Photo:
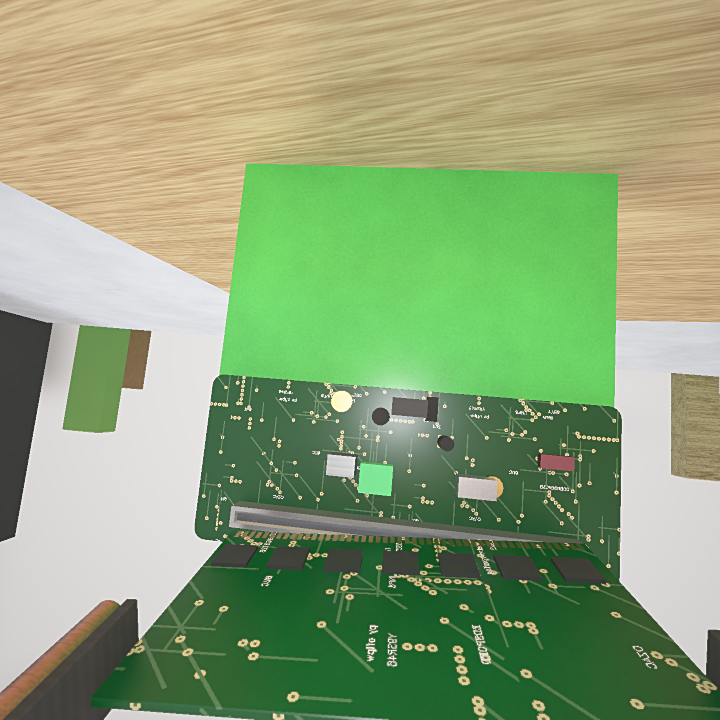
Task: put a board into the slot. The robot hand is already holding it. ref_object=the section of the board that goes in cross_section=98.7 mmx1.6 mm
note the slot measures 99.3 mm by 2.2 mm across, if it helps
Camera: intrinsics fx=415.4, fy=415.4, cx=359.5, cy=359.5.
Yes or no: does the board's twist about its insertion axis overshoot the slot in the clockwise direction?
No
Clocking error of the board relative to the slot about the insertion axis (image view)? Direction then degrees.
CCW 4 deg
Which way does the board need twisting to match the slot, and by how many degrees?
Clockwise, 4°
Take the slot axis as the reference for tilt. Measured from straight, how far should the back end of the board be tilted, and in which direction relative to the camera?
10°, toward the camera
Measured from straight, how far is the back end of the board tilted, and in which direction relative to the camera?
10°, away from the camera
